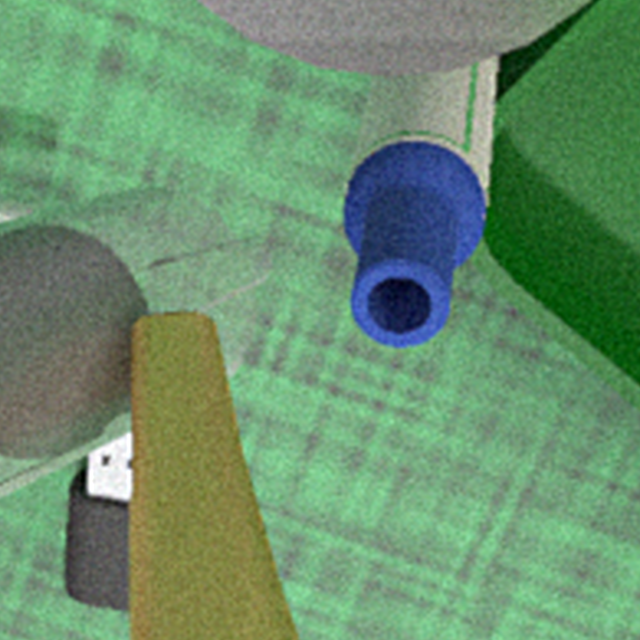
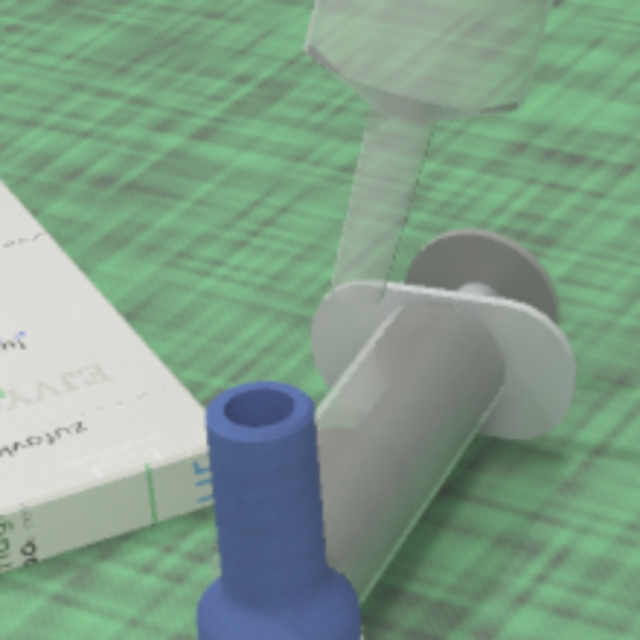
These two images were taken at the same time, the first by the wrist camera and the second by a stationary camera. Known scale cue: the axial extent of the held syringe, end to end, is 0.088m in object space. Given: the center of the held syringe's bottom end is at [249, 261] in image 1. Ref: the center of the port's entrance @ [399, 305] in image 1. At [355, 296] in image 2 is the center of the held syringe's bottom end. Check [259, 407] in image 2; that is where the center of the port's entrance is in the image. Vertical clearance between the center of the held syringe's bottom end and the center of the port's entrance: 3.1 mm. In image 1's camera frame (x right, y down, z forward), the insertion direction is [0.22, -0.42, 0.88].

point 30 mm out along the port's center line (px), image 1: [373, 475]
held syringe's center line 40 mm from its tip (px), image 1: [22, 345]
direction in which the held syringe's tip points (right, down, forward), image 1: [0.50, -0.16, 0.85]
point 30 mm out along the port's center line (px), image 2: [227, 61]
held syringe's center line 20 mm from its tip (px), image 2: [417, 60]
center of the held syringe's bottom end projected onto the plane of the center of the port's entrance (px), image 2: [357, 328]
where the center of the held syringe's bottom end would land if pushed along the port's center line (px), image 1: [253, 247]
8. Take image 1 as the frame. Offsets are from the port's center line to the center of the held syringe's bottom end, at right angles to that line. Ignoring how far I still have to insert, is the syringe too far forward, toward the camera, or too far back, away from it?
It's too far forward.
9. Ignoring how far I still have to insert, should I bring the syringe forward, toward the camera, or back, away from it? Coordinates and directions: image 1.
I should bring it back.
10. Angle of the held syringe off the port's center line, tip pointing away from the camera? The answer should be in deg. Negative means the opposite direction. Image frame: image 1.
11
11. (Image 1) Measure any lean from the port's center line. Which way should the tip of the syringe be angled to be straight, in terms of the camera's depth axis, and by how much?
Toward the camera, 11°
